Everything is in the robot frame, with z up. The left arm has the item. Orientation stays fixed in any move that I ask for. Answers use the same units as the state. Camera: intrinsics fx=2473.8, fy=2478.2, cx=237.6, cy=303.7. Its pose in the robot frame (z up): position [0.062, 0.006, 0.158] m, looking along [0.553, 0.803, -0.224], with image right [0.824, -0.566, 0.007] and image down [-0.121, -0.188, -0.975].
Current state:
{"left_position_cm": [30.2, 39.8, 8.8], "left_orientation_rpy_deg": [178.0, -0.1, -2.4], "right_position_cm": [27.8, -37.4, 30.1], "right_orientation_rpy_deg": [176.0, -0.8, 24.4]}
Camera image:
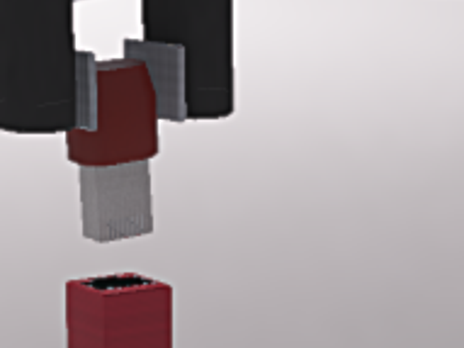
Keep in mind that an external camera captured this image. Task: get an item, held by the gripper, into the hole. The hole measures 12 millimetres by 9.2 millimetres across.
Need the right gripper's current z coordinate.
30.1 cm

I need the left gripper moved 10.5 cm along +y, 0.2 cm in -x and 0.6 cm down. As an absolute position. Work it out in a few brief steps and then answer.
Now at [30.2, 39.8, 8.8]
Move by [-0.2, 10.5, -0.6]
x: 30.2 - 0.2 = 30.0
y: 39.8 + 10.5 = 50.3
z: 8.8 - 0.6 = 8.2
Answer: [30.0, 50.3, 8.2]
